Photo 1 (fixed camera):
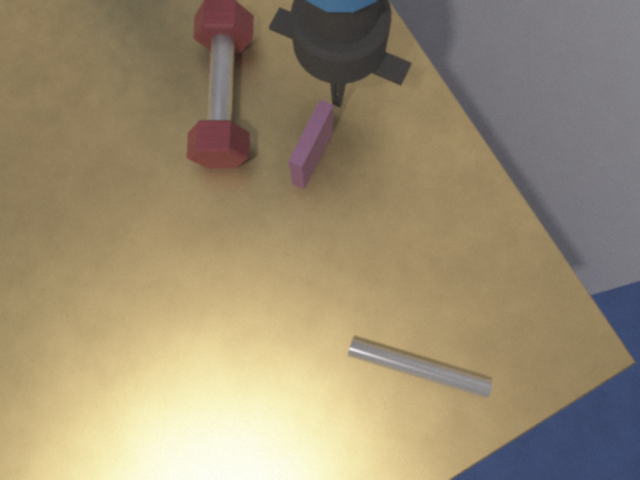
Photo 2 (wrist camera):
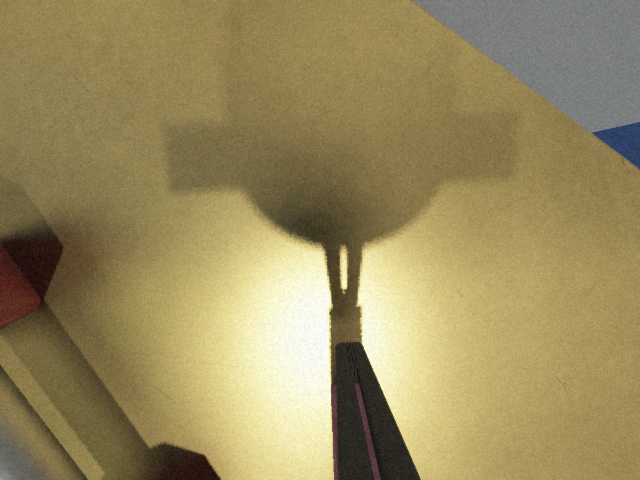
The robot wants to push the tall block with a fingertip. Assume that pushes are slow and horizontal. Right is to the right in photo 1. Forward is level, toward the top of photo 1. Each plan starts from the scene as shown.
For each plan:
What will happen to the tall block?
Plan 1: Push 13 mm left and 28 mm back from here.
It slides along with almost no turn.
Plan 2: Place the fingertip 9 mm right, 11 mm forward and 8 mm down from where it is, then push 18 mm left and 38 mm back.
It slides along with almost no turn.
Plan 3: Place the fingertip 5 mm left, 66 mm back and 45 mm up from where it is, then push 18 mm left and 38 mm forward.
It starts to tip over.
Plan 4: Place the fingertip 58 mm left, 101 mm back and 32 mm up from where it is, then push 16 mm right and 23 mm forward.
It slides along with almost no turn.
